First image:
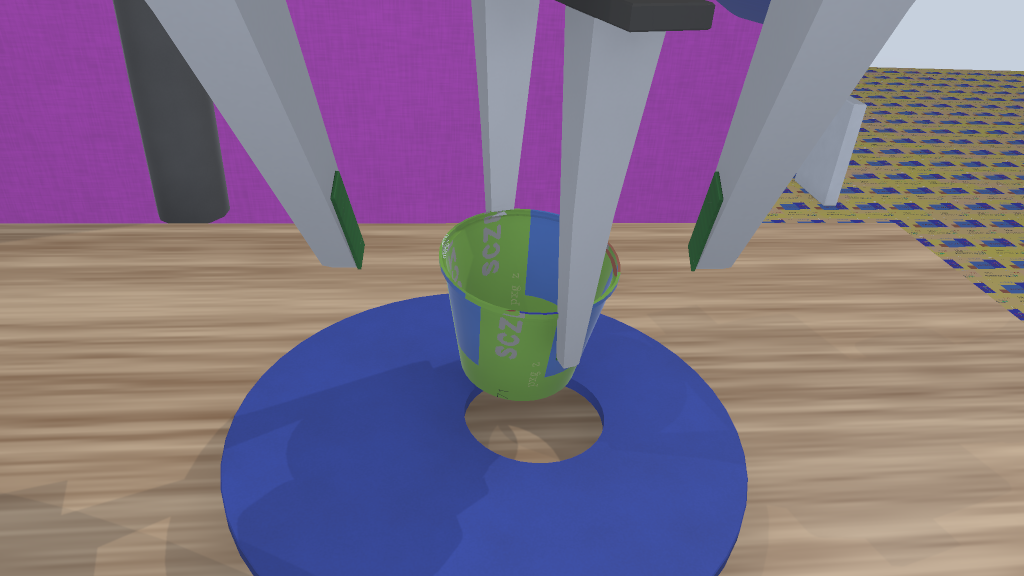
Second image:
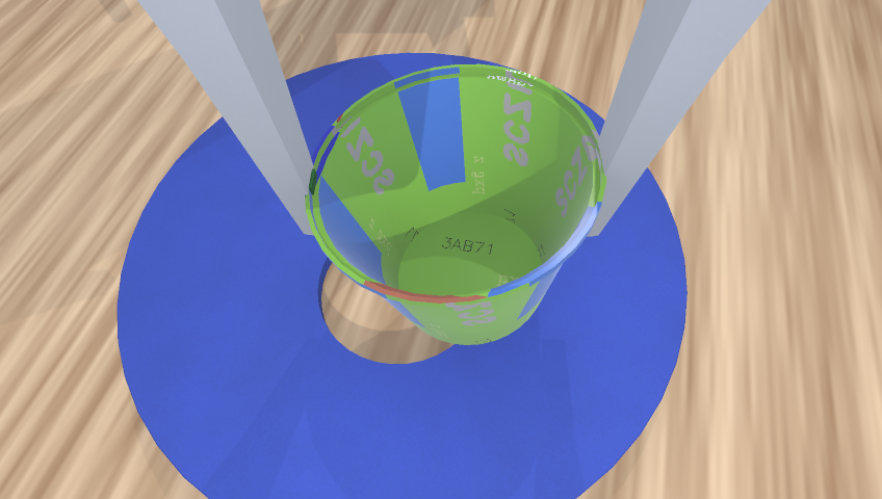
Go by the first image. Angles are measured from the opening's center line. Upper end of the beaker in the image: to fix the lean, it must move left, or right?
left
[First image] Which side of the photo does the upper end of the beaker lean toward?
The right.
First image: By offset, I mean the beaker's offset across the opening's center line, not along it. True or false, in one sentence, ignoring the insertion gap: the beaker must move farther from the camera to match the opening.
False, it must not move farther from the camera.
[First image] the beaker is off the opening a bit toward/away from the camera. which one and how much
away, 20.7 mm
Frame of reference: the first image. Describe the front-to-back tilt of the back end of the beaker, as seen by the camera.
Leaning toward the camera
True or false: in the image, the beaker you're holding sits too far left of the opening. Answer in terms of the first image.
True
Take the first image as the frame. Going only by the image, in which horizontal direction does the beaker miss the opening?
Leftward
